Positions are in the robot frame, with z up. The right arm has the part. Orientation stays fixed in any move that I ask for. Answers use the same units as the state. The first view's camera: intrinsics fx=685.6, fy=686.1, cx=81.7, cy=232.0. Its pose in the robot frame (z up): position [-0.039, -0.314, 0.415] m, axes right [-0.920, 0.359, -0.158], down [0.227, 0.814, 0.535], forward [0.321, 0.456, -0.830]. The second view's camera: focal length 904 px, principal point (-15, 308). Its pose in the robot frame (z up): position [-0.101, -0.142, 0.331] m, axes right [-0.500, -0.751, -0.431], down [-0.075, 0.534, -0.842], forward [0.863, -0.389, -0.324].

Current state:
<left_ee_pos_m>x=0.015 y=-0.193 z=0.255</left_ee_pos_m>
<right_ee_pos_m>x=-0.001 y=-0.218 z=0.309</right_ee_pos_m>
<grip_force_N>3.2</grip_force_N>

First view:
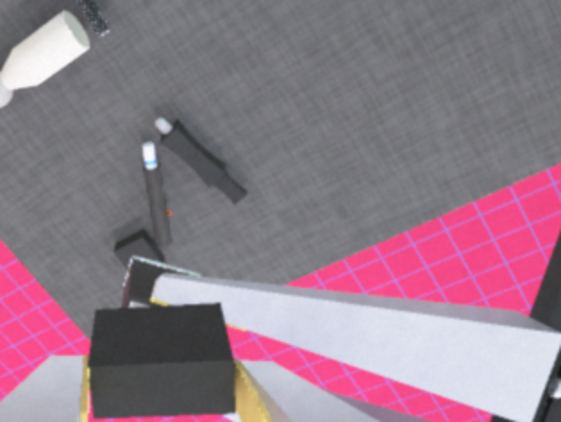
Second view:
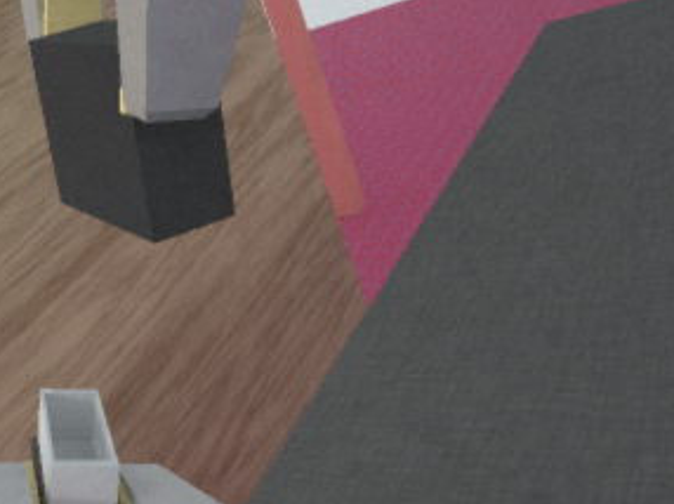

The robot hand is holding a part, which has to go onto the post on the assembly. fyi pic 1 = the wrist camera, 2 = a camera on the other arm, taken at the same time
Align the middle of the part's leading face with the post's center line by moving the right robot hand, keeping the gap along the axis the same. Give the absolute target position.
x=-0.002 y=-0.208 z=0.313
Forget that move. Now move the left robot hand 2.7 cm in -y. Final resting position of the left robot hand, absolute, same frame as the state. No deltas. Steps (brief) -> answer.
Now at x=0.015 y=-0.193 z=0.255
Move by x=0.000 y=-0.027 z=0.000
x: 0.015 + 0.000 = 0.015
y: -0.193 - 0.027 = -0.220
z: 0.255 + 0.000 = 0.255
Answer: x=0.015 y=-0.220 z=0.255
